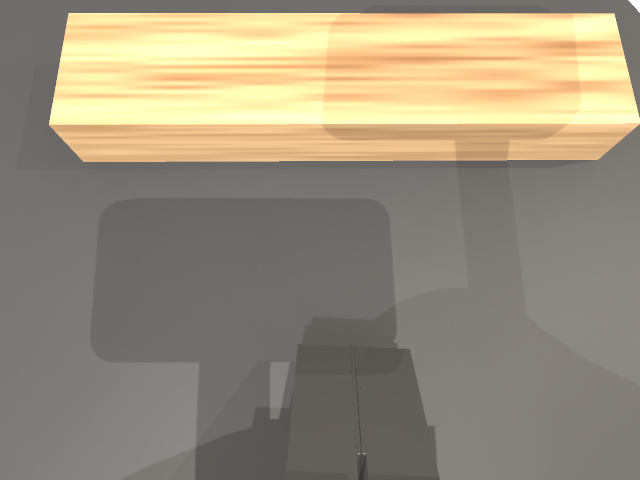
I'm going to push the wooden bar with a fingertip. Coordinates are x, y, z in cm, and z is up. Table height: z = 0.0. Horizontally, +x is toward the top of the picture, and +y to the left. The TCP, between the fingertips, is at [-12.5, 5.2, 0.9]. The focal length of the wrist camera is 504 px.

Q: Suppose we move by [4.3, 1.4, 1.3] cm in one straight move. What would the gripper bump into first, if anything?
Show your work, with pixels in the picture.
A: Path of the gripper's tip: [352, 364] to [296, 191]
Height above the table: 0.9 cm to 2.2 cm
Nothing is in the way.
Answer: Nothing
